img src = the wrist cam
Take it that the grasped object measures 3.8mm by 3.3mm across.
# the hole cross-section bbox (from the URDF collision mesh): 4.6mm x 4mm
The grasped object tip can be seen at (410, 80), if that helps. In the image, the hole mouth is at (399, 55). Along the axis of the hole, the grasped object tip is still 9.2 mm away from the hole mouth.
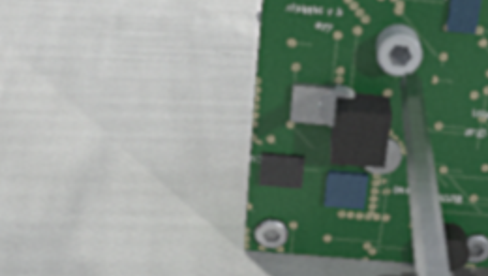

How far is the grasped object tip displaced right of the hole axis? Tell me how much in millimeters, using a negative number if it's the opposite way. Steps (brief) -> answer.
Leading end at (410, 80), hole at (399, 55)
Gap along the axis ≈ 9.2 mm
Pushed straight in, it lands at (406, 60)
Its miss has a component of 5.3 px right
Scale that way ≈ 5.59 px/mm
Offset = 5.3 / 5.59 = 0.9 mm
Final answer: +0.9
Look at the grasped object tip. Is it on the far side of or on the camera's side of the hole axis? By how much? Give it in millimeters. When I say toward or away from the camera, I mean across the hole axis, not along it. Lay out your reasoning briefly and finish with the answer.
Leading end at (410, 80), hole at (399, 55)
Gap along the axis ≈ 9.2 mm
Pushed straight in, it lands at (406, 60)
Its miss has a component of 5.8 px away from the camera
Scale that way ≈ 5.19 px/mm
Offset = 5.8 / 5.19 = 1.1 mm
Final answer: 1.1 mm to the far side
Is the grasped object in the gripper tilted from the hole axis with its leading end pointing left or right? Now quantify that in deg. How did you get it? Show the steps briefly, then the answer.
Leading end at (410, 80)
50 mm back along its center line: (428, 234)
If it were straight, that would be at (444, 235)
The difference has a component of 15.0 px left
At about 8.1 px/mm, that's 15.0 / 8.1 = 1.9 mm
Its back end leans asin(1.9 / 50) = 2° that way, so its leading end points right
Final answer: 2 degrees right
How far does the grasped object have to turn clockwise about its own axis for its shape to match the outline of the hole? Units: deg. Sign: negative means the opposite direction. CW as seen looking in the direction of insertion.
+9
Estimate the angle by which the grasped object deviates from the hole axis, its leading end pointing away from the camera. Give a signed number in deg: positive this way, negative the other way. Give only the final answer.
+1
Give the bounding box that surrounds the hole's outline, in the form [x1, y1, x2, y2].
[387, 45, 412, 66]
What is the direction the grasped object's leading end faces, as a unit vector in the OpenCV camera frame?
[-0.02, -0.38, 0.92]
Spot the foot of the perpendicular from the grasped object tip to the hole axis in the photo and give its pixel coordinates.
(403, 75)
